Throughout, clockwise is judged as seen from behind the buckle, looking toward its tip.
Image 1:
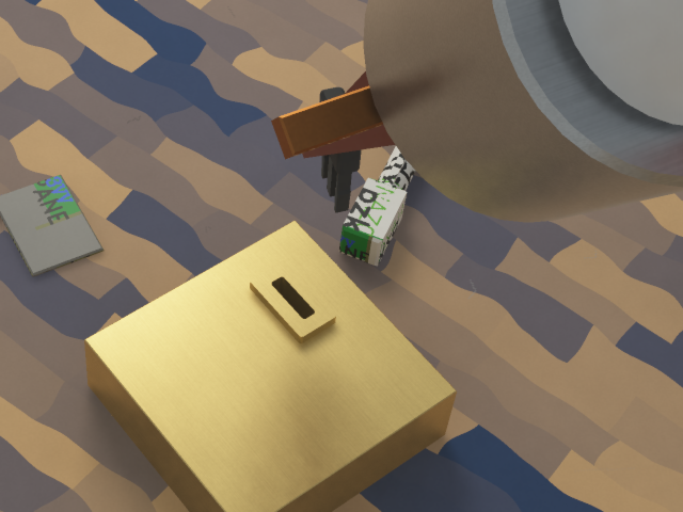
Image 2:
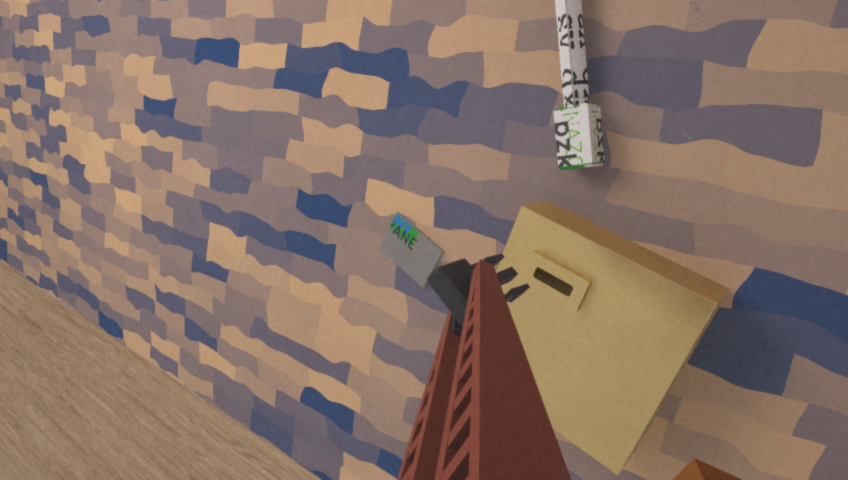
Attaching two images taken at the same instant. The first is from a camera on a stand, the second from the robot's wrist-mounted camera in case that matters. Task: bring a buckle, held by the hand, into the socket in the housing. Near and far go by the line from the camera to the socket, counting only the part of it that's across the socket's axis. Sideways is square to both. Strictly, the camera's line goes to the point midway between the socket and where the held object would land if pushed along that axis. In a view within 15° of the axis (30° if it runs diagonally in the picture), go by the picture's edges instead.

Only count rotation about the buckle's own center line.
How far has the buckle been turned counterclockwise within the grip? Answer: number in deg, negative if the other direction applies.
-11
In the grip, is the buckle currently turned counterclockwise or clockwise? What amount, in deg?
11° clockwise
